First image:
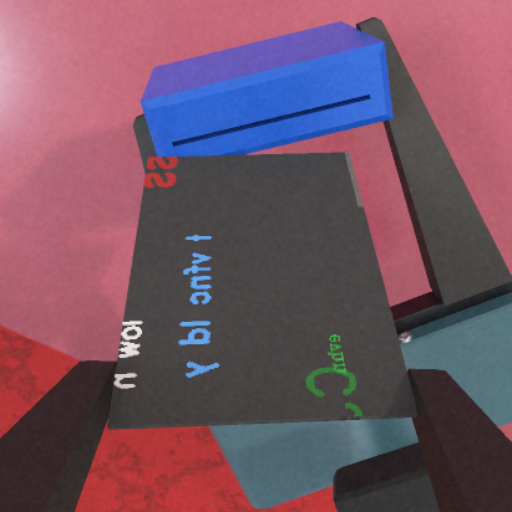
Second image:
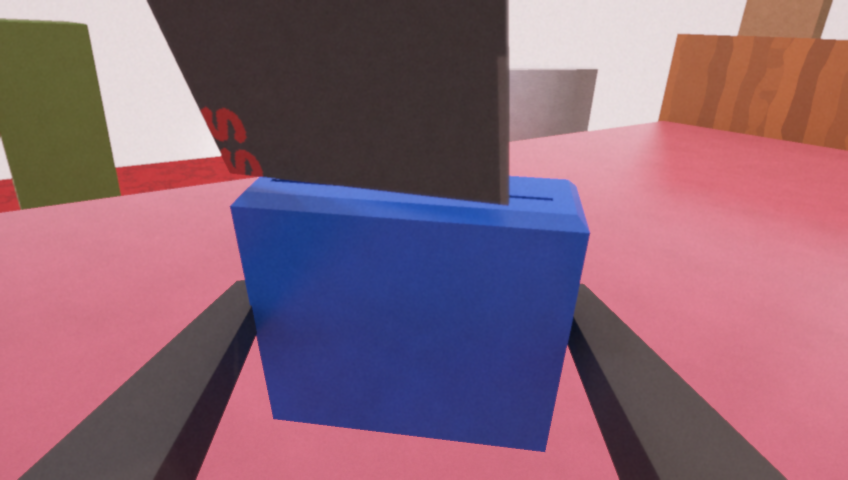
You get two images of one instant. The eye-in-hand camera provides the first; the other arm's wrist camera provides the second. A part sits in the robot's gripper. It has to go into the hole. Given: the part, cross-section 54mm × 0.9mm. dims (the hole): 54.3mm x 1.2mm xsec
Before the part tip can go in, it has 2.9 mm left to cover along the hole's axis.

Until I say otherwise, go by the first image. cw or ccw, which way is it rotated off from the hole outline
cw
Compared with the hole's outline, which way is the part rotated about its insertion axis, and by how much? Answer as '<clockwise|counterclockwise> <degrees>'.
clockwise 11.1
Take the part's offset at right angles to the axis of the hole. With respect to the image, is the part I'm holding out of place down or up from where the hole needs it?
down
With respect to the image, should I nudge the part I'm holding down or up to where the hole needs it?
up
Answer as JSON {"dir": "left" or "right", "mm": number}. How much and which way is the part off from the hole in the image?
{"dir": "left", "mm": 6}
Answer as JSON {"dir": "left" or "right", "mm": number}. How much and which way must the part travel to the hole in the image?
{"dir": "right", "mm": 6}
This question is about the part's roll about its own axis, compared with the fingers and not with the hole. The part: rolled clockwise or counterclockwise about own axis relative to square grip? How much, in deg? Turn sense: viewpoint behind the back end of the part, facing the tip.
Counterclockwise, 1.2°
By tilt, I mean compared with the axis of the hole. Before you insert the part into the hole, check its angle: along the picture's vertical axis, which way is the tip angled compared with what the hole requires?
Up
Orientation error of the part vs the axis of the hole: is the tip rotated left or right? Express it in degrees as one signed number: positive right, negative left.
2.3
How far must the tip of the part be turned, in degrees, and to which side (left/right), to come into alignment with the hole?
2.3 degrees, left
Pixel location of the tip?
(249, 155)
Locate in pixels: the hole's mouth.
(270, 120)
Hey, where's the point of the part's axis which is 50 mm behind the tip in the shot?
(256, 281)
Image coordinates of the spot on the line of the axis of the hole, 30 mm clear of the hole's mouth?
(283, 151)
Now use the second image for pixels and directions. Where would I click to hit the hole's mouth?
(407, 189)
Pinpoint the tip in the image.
(357, 187)
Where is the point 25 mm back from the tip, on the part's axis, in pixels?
(320, 49)
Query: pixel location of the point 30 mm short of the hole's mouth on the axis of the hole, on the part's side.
(406, 17)
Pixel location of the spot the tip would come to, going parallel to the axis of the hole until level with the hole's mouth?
(358, 202)
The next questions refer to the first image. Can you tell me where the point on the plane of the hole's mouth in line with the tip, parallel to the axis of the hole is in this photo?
(248, 152)
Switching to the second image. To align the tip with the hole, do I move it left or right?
Right
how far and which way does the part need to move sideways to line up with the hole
9 mm right
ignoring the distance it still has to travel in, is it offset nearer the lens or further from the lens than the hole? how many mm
nearer the lens, 5 mm
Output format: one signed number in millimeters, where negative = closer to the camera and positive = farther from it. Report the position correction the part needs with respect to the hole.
5
